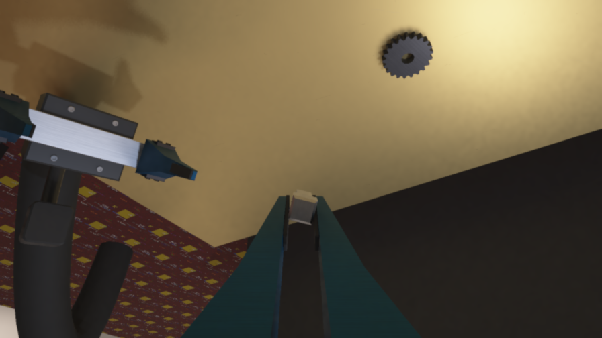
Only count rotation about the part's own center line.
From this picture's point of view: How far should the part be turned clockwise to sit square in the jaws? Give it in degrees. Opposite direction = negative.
-14
